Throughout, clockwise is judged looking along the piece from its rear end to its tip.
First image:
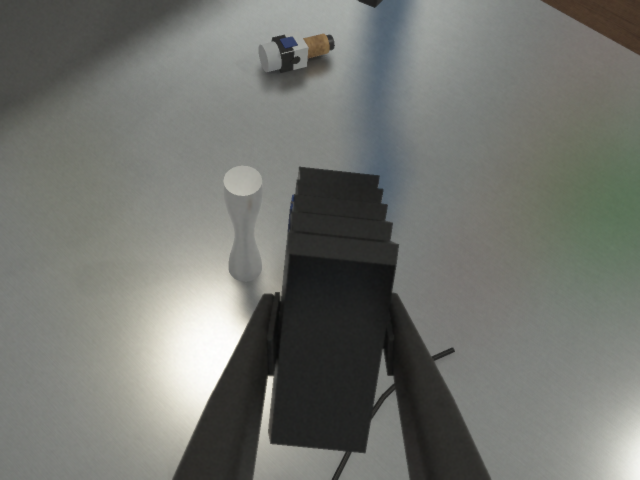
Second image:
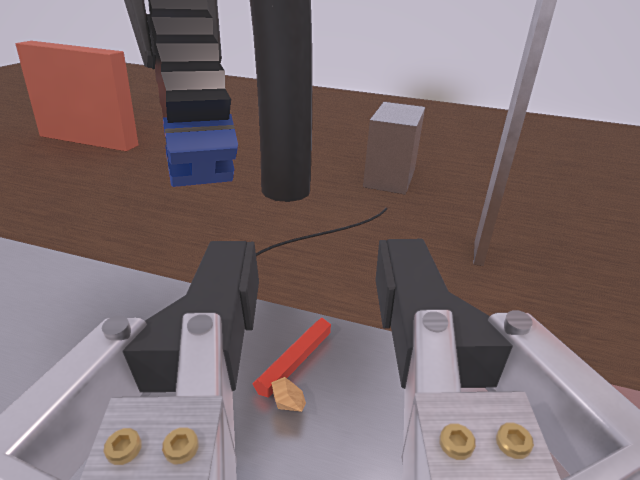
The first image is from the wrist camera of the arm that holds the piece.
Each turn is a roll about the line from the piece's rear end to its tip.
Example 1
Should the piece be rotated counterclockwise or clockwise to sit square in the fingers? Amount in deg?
7 degrees counterclockwise
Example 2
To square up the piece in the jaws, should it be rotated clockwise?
no
